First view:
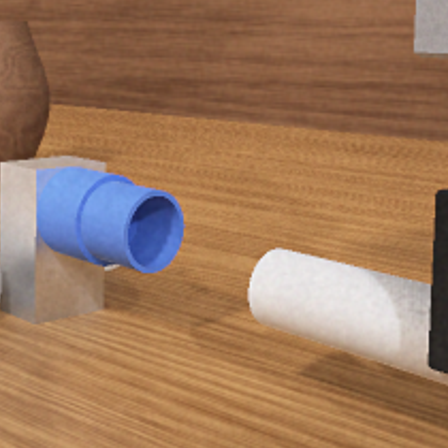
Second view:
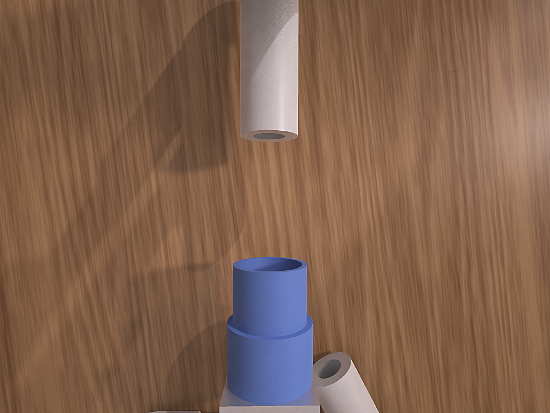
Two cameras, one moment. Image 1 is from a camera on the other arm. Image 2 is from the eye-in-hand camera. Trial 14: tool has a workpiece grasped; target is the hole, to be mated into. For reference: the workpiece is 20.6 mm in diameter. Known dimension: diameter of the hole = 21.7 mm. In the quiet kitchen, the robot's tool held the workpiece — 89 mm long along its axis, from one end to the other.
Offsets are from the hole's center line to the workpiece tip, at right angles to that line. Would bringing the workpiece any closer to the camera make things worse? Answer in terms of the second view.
No

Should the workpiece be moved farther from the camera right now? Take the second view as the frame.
No

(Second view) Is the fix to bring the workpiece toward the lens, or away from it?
Toward the lens, 6.7 mm.
